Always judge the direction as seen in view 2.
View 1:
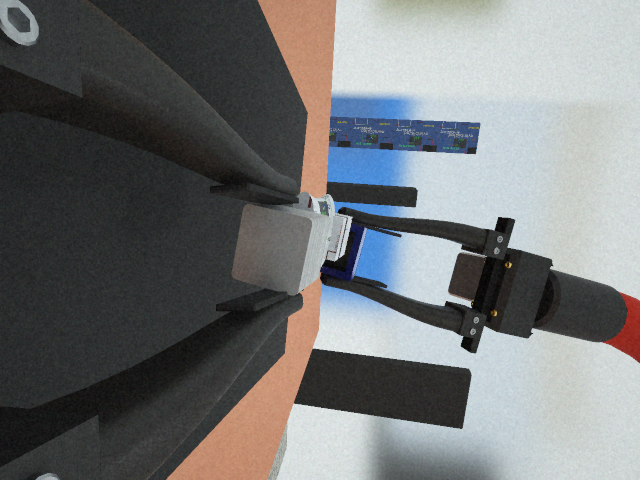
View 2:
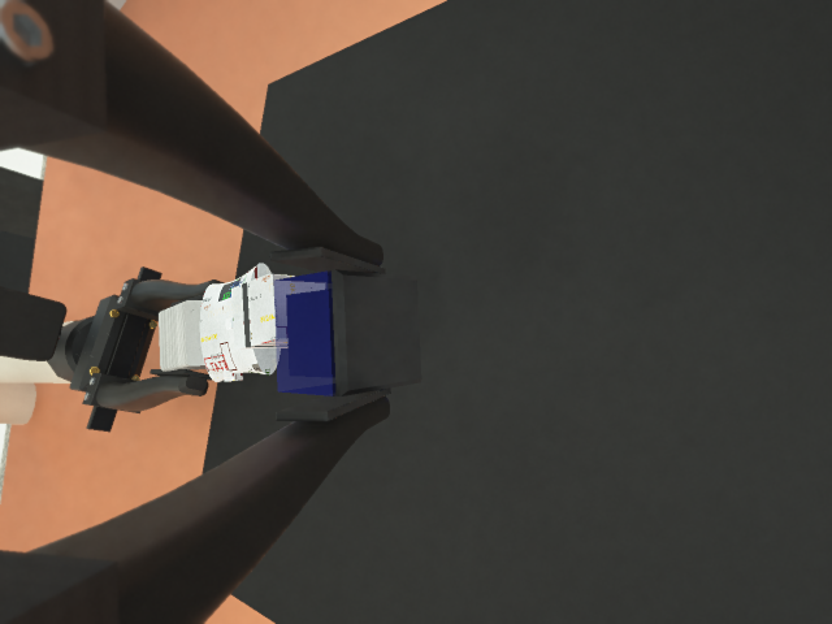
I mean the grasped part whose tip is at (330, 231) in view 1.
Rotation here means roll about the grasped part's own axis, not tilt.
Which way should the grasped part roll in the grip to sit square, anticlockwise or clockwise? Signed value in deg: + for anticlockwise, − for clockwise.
-17
